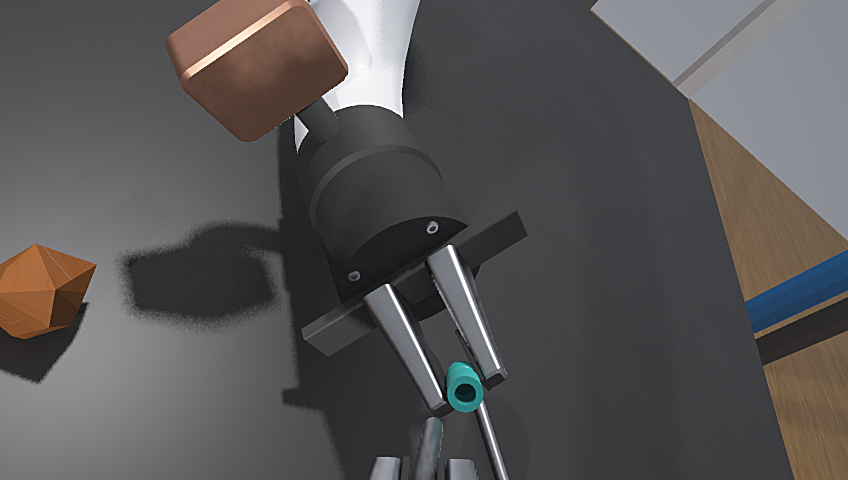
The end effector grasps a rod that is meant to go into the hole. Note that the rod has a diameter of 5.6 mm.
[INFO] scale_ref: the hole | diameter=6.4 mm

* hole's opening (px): (465, 394)
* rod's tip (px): (433, 427)
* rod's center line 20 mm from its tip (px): (428, 454)
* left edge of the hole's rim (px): (454, 394)
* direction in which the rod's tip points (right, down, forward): [0.06, 0.04, 1.00]
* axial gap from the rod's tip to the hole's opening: 0.8 cm
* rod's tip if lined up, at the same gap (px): (467, 402)
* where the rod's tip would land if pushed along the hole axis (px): (433, 417)
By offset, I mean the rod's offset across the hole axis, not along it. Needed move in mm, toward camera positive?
6 mm
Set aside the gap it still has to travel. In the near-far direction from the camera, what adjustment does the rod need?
Move it nearer the camera.
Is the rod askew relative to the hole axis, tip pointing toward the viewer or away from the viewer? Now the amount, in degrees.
1 degree away
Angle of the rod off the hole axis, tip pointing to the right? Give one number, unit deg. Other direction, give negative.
3
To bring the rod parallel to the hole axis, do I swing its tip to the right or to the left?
left
